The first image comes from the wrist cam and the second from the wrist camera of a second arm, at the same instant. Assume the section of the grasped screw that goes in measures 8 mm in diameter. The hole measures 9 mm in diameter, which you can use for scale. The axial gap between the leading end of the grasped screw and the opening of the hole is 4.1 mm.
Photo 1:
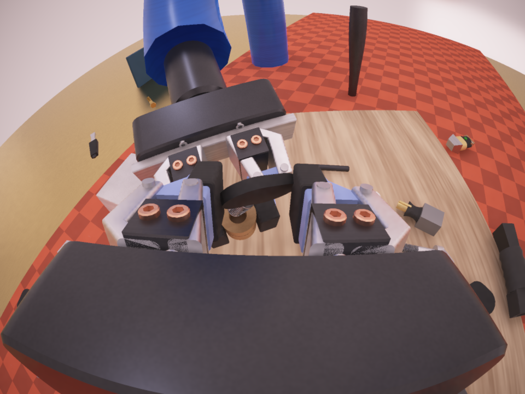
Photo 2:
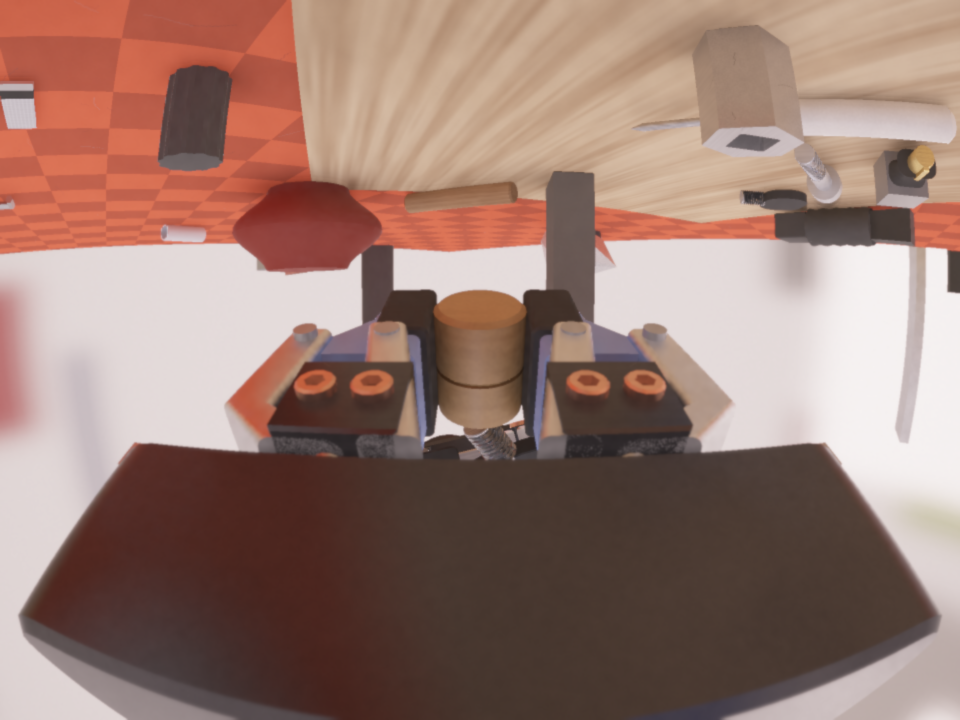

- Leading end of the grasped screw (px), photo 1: (234, 209)
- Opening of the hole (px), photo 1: (237, 214)
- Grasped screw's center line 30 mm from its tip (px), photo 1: (267, 185)
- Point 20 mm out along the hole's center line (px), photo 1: (234, 203)
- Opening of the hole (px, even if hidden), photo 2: (480, 403)
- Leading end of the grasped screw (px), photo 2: (477, 422)
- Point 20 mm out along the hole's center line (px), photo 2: (480, 467)
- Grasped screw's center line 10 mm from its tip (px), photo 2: (497, 449)
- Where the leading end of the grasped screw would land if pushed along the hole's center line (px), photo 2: (477, 408)
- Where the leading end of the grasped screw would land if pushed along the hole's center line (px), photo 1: (235, 211)

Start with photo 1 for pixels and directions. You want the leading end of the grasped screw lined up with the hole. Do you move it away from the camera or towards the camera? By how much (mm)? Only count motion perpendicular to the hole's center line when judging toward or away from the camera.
Towards, 2.1 mm

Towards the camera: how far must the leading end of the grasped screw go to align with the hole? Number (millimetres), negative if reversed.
+2.1

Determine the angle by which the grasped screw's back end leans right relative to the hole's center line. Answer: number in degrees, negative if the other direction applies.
+30

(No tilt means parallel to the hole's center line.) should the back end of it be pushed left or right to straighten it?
left

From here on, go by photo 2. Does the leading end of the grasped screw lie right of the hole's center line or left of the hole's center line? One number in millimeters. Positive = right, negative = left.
-0.7
